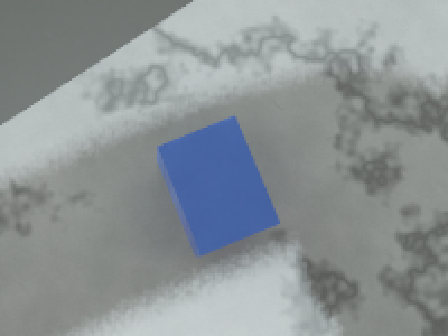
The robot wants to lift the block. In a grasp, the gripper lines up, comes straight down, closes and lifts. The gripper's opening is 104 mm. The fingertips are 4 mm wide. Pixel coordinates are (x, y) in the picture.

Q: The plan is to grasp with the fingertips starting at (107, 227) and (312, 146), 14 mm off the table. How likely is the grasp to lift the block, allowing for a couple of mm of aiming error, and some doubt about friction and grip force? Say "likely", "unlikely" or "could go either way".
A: likely
